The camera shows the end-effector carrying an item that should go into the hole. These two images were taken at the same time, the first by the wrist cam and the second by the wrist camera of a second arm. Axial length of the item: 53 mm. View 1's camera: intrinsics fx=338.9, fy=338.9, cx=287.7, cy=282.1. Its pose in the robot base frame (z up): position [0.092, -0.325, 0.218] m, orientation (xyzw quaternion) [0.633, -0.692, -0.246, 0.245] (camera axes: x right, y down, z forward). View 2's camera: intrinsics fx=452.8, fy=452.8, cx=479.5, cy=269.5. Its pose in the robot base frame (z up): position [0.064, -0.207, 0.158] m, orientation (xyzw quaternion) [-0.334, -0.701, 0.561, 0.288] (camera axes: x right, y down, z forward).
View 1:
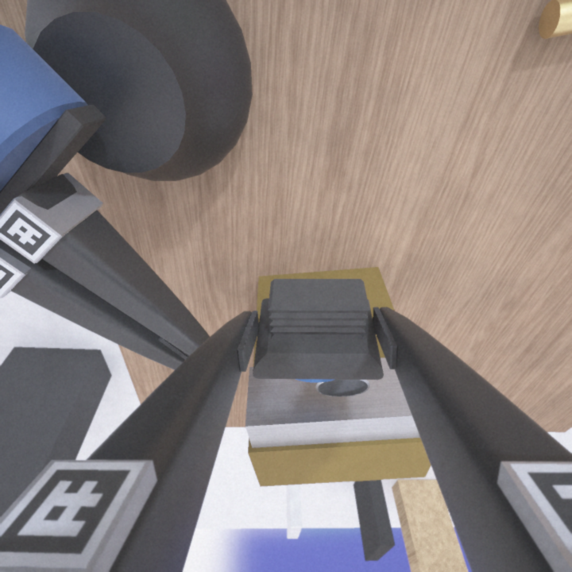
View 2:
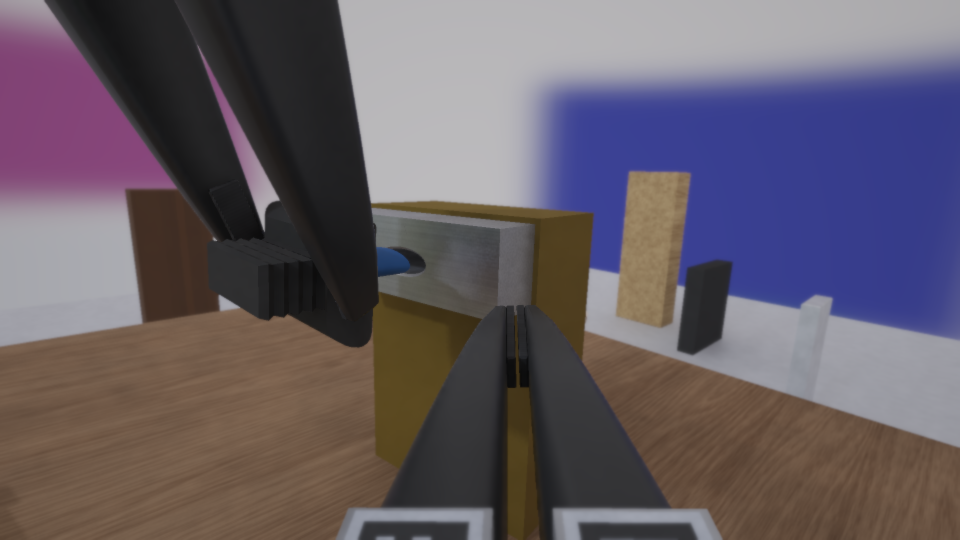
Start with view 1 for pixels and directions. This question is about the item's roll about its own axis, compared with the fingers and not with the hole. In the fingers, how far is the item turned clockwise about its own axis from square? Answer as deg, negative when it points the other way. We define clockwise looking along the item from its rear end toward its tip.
0
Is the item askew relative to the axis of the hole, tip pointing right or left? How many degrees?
3° left
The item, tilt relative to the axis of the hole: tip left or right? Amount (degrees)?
3° left
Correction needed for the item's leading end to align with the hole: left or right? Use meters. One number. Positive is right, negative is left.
0.013
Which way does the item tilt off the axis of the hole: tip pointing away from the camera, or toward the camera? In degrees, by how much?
1° away
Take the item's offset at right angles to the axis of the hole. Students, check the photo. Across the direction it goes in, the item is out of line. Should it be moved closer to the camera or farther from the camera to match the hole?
Farther
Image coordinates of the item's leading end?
(314, 374)
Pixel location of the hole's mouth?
(342, 386)
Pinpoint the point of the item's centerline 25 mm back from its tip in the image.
(316, 341)
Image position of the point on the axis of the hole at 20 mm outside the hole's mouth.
(343, 362)
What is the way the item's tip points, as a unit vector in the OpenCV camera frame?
[0.03, 0.74, 0.67]
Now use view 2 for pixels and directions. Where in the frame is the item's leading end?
(388, 259)
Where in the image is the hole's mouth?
(401, 261)
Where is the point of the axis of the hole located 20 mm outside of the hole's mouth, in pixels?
(362, 268)
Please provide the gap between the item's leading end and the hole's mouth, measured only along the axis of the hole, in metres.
0.019
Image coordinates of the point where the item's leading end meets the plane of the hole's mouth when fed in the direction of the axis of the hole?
(426, 253)
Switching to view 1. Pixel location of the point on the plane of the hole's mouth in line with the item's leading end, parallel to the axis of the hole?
(315, 396)
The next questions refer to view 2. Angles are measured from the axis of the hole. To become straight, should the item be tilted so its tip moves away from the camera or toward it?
It should be tilted so its tip moves away from the camera.
